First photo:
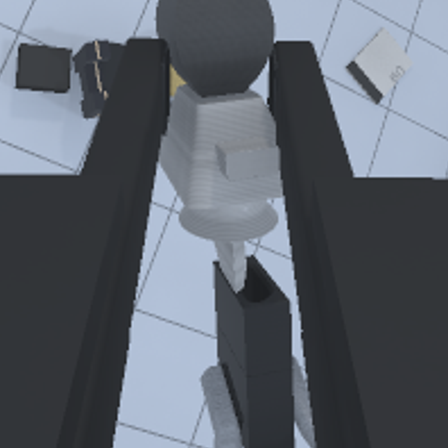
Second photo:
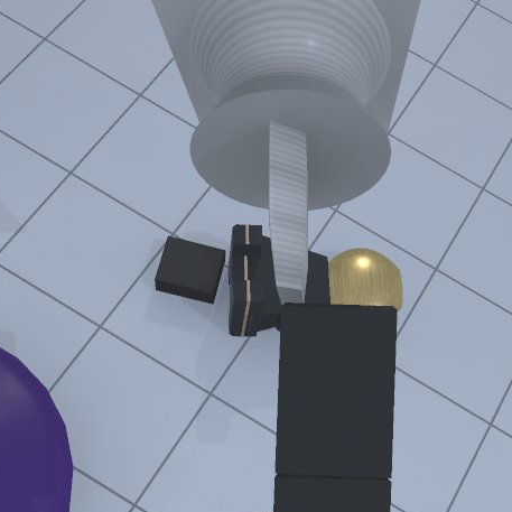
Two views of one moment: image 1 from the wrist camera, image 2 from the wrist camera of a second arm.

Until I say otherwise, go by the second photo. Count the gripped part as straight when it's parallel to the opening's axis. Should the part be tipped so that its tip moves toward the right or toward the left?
Its tip should move toward the left.
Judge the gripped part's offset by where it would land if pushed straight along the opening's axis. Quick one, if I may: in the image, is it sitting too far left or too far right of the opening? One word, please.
left
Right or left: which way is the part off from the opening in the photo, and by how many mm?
Left, 5.1 mm
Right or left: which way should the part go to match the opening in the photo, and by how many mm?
Right, 5.1 mm
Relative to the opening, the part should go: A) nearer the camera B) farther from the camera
B
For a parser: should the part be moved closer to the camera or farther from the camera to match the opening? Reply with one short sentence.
It should be moved farther from the camera.
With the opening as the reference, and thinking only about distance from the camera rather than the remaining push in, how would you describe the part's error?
Closer to the camera than the target
